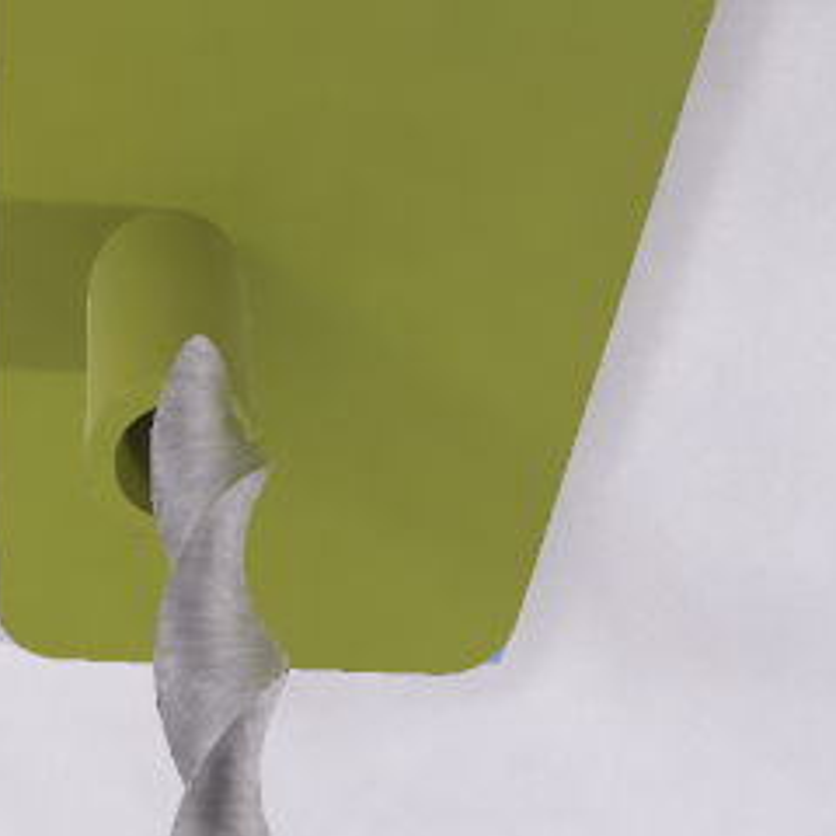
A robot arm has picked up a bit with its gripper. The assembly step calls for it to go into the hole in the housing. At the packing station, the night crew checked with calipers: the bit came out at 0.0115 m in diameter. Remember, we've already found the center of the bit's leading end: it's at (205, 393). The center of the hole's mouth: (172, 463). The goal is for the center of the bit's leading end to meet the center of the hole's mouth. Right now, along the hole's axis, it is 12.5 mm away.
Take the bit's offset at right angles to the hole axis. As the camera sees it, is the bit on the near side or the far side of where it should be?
the near side

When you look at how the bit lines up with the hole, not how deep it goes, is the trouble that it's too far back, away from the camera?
No

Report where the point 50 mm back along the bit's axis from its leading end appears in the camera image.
(225, 734)

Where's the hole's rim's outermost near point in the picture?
(169, 404)

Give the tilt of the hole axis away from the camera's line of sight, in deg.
31 degrees

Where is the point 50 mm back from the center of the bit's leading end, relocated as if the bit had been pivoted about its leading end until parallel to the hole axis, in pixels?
(225, 734)

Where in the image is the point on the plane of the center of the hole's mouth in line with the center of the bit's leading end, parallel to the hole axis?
(201, 325)

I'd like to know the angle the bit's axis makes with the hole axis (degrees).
0 degrees

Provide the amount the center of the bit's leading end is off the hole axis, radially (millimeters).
14.9 mm
